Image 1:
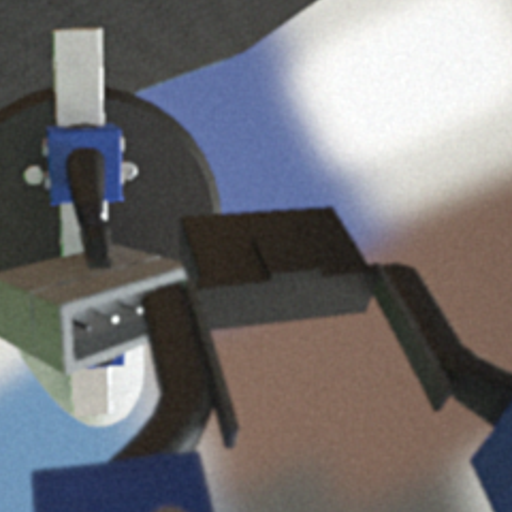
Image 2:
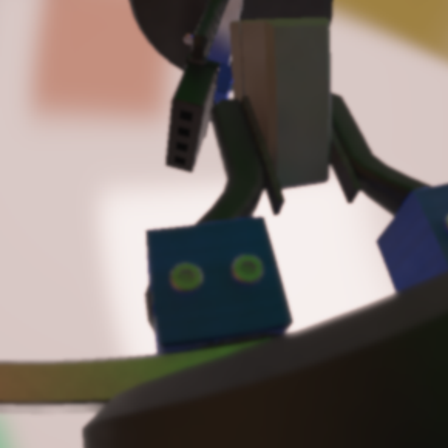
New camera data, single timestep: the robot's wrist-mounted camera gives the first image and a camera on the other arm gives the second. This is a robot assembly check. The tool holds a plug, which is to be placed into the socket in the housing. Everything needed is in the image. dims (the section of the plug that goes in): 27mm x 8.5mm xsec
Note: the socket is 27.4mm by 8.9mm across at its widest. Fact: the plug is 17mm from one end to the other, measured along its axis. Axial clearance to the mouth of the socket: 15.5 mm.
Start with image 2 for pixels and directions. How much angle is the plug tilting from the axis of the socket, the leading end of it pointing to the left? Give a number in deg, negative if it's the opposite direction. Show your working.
Leading end at (182, 139)
10 mm back along its center line: (192, 113)
If it were straight, that would be at (177, 130)
The difference has a component of 13.4 px to the right
At about 3.5 px/mm, that's 13.4 / 3.5 = 3.8 mm
Its rear end leans asin(3.8 / 10) = 22° that way, so its leading end points to the left
Answer: 22
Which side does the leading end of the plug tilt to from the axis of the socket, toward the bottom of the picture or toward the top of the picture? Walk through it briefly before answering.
Leading end at (182, 139)
10 mm back along its center line: (192, 113)
If it were straight, that would be at (177, 130)
The difference has a component of 18.5 px toward the top of the picture
At about 3.47 px/mm, that's 18.5 / 3.47 = 5.3 mm
Its rear end leans asin(5.3 / 10) = 32° that way, so its leading end points toward the bottom of the picture
Answer: Down
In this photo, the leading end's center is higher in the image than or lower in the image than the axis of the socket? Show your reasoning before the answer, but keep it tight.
Leading end at (182, 139), socket at (259, 88)
Gap along the axis ≈ 15.5 mm
Pushed straight in, it lands at (193, 156)
Its miss has a component of 66.6 px toward the bottom of the picture
Scale that way ≈ 4.29 px/mm
Offset = 66.6 / 4.29 = 15.5 mm
Answer: Lower
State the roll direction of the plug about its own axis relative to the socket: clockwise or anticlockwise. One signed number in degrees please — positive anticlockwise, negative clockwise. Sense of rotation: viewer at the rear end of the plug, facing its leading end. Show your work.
Across its leading end, its midline runs from (167, 135) to (198, 143)
Matched to the socket, that would run from (167, 137) to (198, 141)
So it's rolled about 11° anticlockwise
Answer: 11
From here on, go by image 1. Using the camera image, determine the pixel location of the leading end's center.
(257, 229)
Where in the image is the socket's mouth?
(133, 317)
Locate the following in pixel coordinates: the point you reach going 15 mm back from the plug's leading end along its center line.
(285, 291)
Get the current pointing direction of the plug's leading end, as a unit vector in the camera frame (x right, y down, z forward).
[-0.14, -0.72, 0.68]
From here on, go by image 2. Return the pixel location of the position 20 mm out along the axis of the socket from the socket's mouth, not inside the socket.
(235, 78)
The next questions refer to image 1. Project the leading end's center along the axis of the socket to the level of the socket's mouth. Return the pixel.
(189, 215)
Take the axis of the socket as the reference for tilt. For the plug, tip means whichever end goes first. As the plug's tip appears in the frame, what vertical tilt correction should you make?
Tip tilted down
